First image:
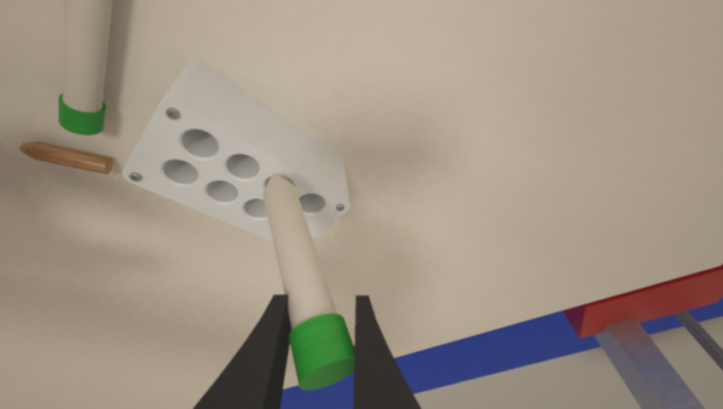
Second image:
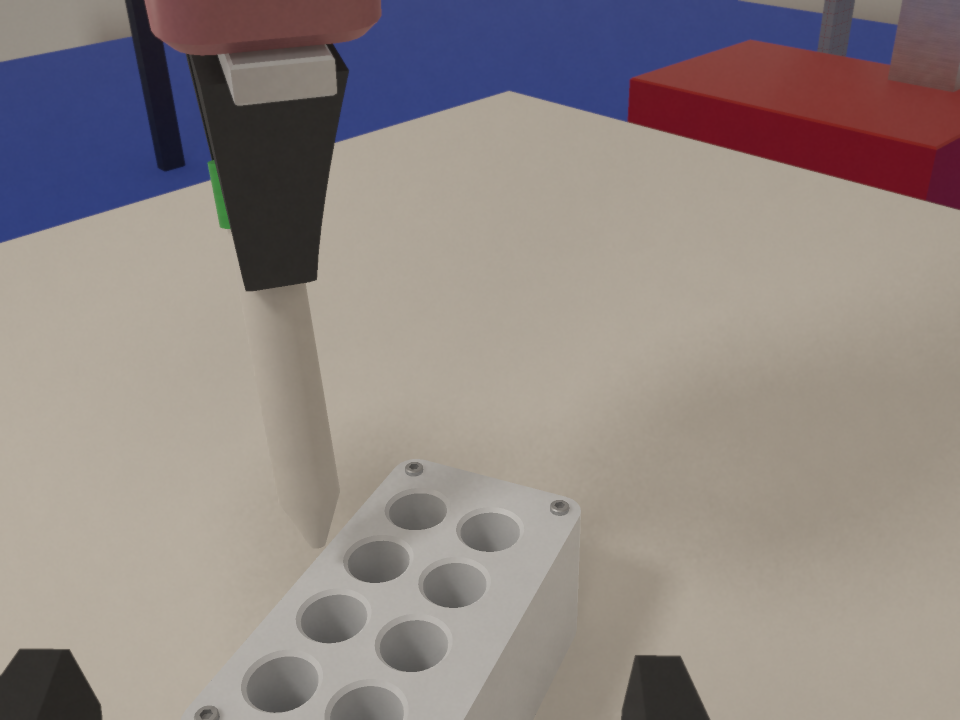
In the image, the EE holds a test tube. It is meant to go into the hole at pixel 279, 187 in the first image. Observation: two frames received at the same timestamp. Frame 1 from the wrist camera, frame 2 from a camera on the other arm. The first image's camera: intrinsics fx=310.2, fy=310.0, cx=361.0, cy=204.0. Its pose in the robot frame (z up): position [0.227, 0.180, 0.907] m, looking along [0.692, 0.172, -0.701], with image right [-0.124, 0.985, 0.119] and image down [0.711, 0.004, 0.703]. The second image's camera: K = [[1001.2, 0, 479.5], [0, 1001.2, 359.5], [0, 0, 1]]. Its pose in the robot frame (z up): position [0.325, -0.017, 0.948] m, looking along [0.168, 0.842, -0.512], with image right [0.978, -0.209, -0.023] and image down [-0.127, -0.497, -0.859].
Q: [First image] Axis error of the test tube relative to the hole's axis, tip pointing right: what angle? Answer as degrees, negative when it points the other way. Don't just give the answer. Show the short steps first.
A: Tip at [275, 176]
50 mm back along its center line: [298, 261]
If it were straight, that would be at [264, 268]
The difference has a component of 33.3 px right
At about 2.94 px/mm, that's 33.3 / 2.94 = 11.3 mm
Its tail end leans asin(11.3 / 50) = 13° that way, so its tip points left
Answer: -13

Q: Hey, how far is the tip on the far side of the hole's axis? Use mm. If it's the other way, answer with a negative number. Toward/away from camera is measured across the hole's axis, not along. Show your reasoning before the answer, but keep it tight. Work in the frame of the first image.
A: The first image: tip at [275, 176], hole at [279, 187]
The second image: tip at [318, 544], hole at [378, 558]
Let g be the gap along the axis, d the offset away from the first image's camera, and s the offset to the right in the first image
s ≈ -2.6 mm
In the first image it looks -4.9 mm out along the axis: 0.67 g + 0.74 d + 0.01 s = -4.9
In the second image it looks -13.5 mm across the axis (right is positive): 1.0 d + 0.08 s = -13.5
Solving: g = 7.4 mm, d = -13.3 mm
Answer: -13.3

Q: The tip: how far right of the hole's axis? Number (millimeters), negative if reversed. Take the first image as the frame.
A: -2.6

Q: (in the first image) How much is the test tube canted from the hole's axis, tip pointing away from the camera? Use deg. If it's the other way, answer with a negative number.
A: 4

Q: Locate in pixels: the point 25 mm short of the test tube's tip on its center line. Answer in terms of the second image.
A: [300, 445]

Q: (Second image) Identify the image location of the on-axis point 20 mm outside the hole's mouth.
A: [371, 491]

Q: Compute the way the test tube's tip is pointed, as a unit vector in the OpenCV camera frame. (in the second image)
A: [0.11, 0.95, 0.31]

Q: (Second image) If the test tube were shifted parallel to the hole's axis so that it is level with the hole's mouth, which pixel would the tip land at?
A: [321, 569]

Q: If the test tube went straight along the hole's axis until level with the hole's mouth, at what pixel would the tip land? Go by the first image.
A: [276, 166]
